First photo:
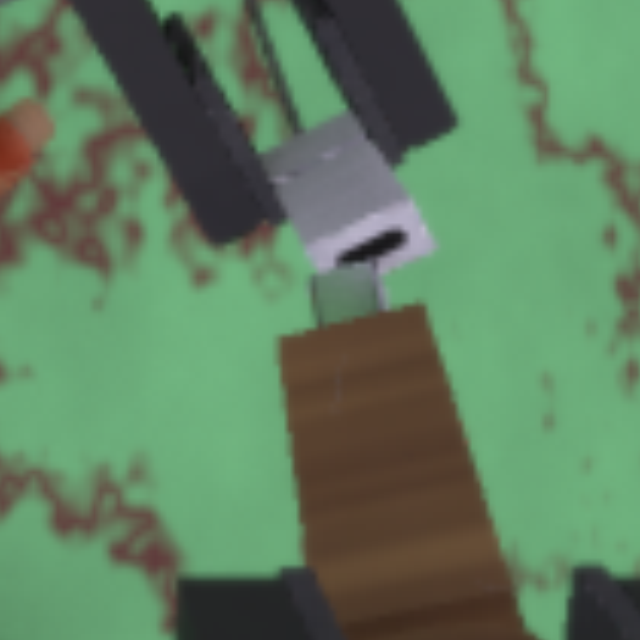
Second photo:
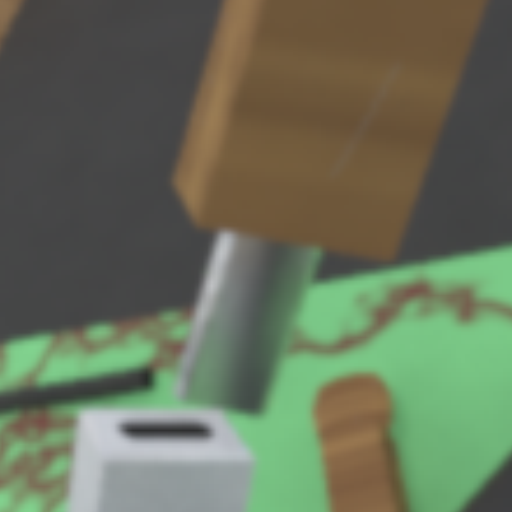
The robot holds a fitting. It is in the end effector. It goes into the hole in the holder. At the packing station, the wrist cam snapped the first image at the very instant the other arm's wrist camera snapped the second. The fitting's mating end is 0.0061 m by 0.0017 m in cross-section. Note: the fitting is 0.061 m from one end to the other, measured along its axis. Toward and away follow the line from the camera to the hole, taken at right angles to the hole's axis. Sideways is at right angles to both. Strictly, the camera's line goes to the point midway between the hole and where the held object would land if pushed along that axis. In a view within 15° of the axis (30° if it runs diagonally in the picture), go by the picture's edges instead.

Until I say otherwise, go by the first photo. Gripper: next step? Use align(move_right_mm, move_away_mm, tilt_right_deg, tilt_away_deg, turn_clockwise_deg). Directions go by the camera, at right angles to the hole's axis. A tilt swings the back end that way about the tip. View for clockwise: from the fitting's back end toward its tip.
align(3.1, 0.3, 7, 0, -9)
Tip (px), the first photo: (343, 275)
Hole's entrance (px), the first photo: (371, 250)
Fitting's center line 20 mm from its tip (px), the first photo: (373, 408)
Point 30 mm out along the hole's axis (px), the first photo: (480, 435)
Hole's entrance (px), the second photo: (165, 430)
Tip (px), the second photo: (218, 403)
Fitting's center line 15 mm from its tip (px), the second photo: (285, 195)
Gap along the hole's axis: 2 mm
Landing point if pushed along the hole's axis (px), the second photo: (213, 432)
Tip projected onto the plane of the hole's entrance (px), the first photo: (337, 264)

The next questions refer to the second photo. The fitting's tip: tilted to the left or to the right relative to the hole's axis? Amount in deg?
7° left

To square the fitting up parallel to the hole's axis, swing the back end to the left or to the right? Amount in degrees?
7° left
